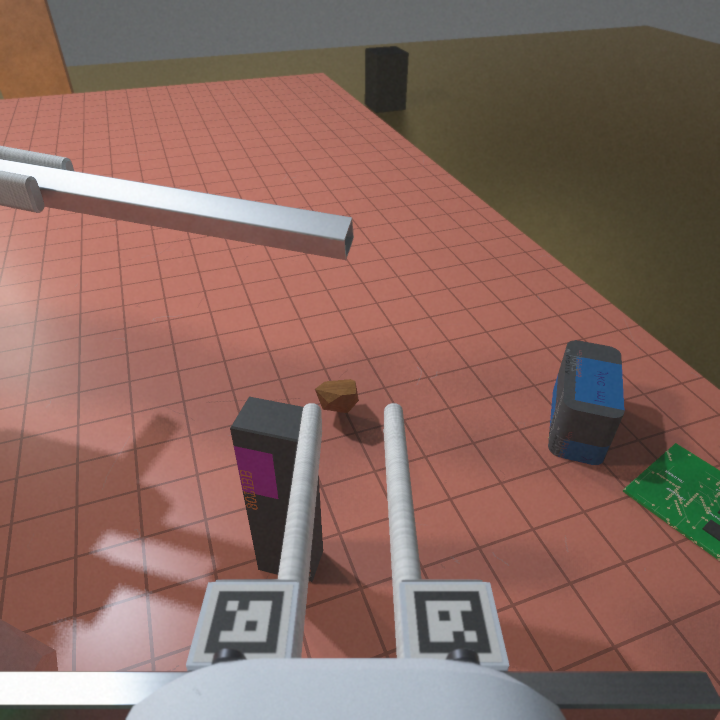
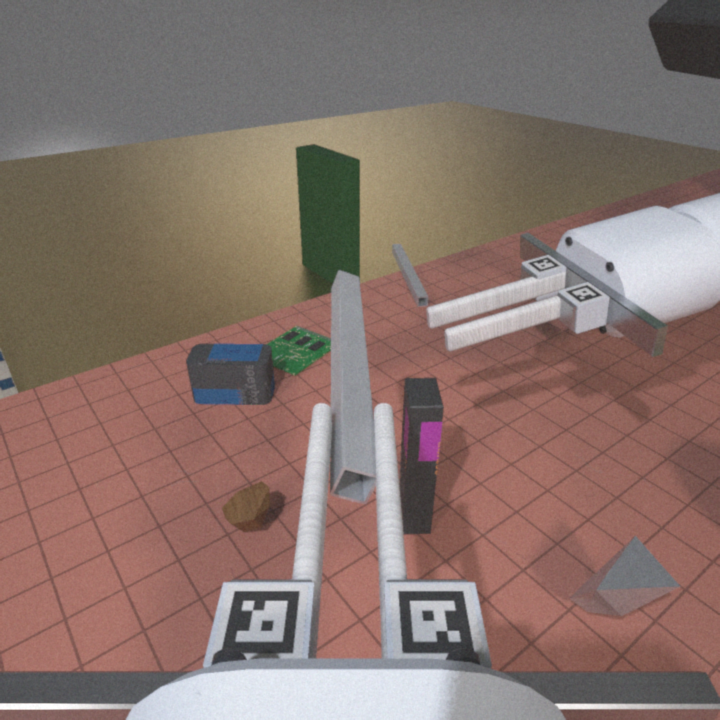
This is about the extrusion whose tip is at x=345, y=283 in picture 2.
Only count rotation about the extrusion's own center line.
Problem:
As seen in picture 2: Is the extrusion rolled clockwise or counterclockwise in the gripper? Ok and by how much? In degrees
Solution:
clockwise, 21°
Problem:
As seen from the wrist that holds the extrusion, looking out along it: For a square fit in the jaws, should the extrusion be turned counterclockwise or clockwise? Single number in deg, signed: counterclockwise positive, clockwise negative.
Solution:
21
